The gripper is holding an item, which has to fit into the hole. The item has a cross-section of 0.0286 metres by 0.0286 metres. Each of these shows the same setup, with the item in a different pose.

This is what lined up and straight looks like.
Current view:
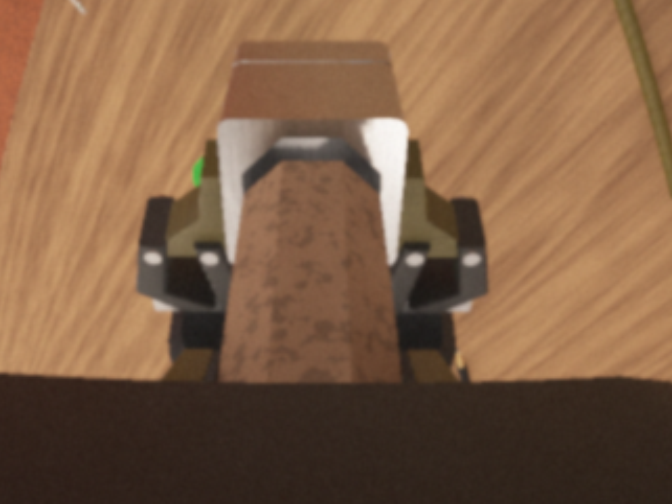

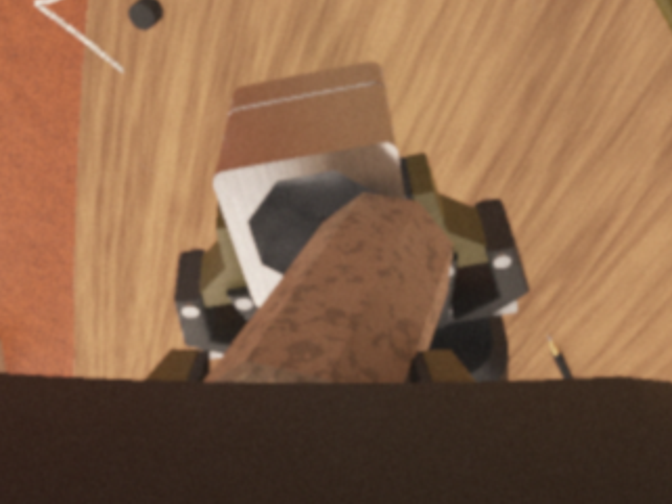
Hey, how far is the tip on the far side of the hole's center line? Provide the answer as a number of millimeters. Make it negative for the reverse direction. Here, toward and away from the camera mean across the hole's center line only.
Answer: 3.3

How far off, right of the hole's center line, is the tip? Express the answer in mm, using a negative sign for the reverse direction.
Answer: 14.3

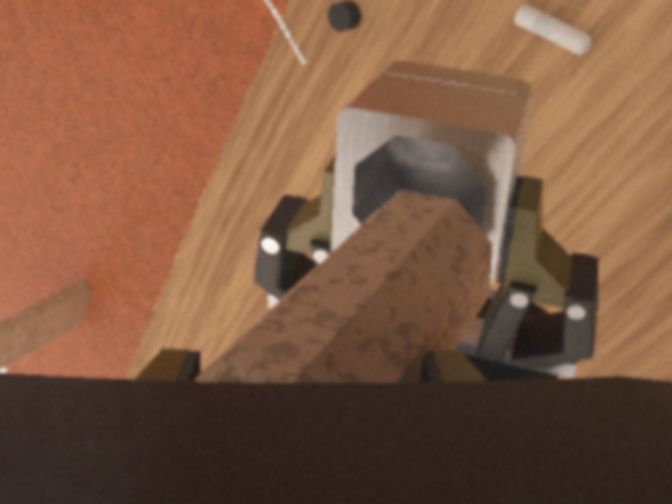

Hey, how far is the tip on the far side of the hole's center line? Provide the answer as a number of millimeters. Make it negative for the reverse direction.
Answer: 3.3

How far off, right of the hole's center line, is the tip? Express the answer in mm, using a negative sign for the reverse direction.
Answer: 7.5

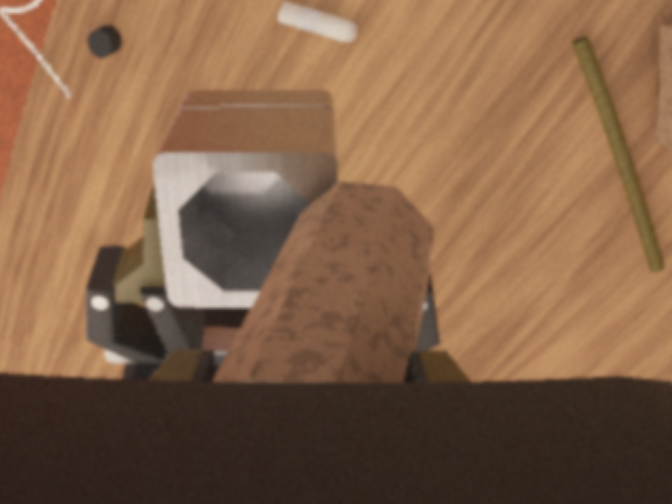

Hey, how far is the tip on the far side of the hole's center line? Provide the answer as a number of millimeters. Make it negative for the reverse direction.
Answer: -1.1

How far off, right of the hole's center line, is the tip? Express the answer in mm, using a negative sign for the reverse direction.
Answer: 26.2

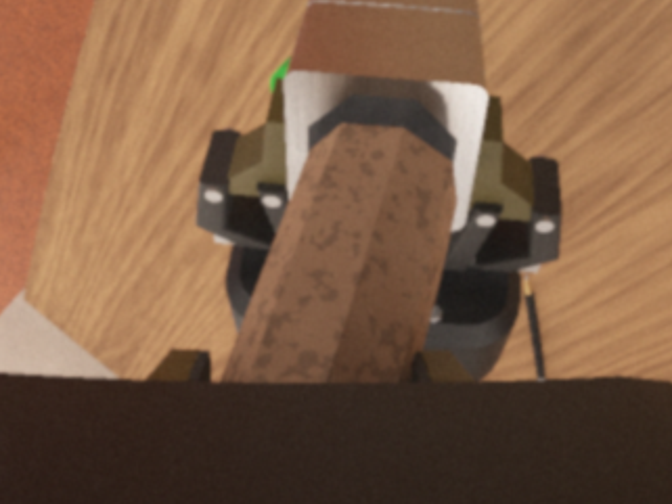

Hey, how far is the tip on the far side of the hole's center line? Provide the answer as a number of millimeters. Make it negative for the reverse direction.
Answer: -2.6

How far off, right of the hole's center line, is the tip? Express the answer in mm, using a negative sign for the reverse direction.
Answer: 1.1

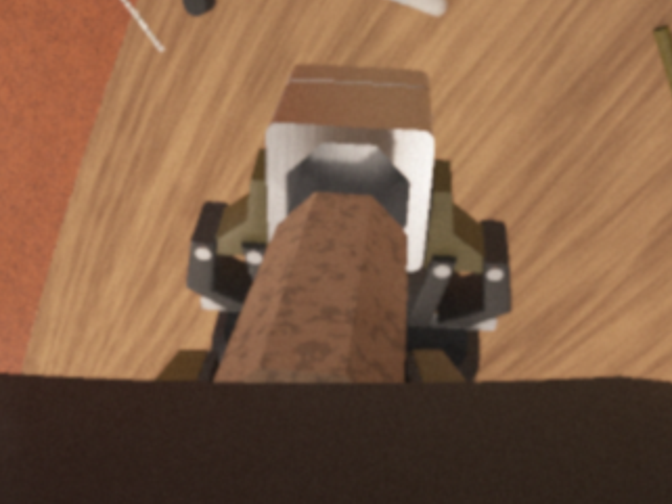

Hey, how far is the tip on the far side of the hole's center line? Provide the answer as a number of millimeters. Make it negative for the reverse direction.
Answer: 0.4

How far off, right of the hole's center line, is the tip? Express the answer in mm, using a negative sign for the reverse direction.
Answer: 0.5

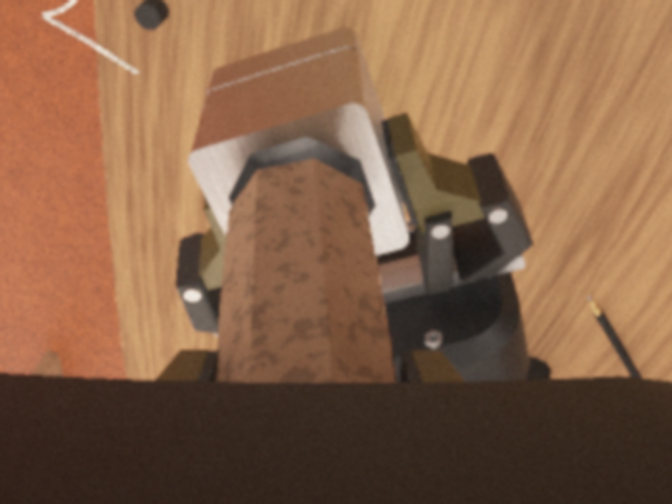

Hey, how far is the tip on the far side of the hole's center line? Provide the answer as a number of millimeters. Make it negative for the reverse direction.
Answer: 0.0

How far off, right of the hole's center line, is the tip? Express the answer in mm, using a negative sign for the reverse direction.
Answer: -0.2

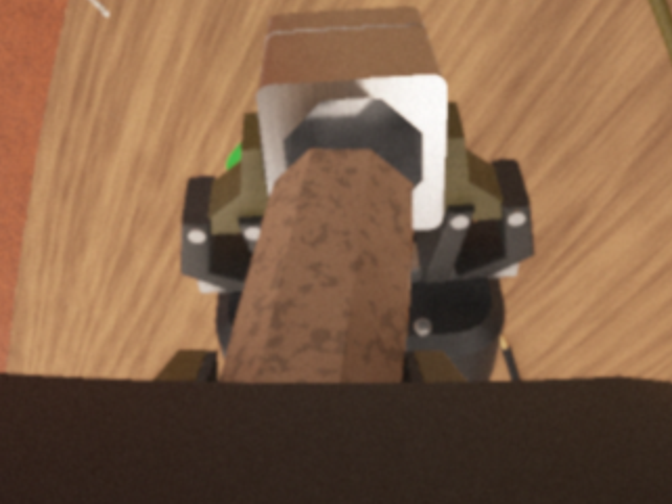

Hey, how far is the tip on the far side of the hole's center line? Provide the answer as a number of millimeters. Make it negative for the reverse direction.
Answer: 2.8

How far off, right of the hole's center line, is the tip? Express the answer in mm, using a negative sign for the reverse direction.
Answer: -2.6
